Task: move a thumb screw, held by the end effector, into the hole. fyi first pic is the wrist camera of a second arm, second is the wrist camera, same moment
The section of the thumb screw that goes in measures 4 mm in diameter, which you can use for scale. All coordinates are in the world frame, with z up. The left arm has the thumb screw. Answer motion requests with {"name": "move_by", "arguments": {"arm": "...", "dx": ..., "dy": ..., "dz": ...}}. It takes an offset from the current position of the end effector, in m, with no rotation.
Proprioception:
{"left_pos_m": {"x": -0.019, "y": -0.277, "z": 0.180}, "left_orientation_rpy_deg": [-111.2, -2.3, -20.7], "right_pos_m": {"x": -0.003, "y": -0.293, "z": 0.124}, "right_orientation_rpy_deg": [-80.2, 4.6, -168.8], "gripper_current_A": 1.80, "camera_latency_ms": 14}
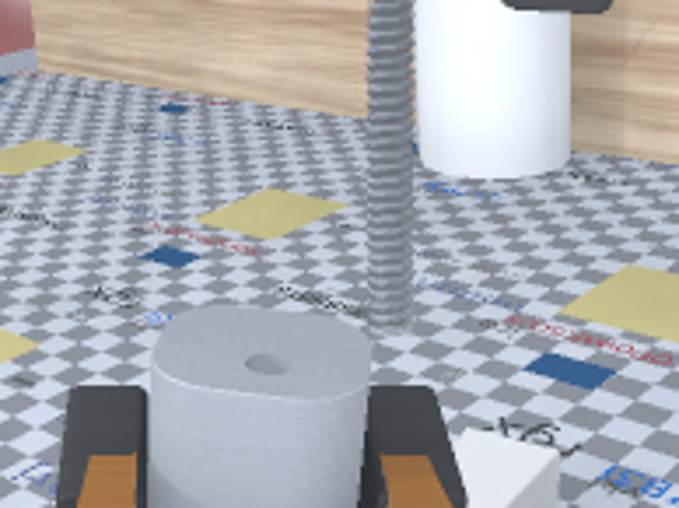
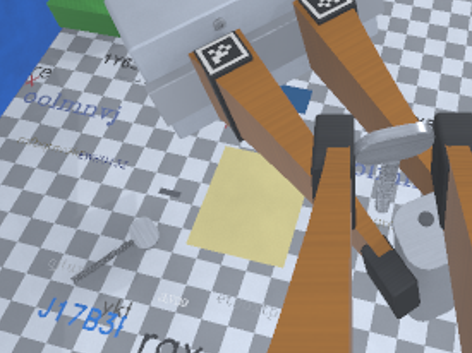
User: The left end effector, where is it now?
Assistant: {"x": -0.019, "y": -0.277, "z": 0.180}

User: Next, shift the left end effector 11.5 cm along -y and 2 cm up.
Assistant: {"name": "move_by", "arguments": {"arm": "left", "dx": 0.000, "dy": -0.115, "dz": 0.020}}
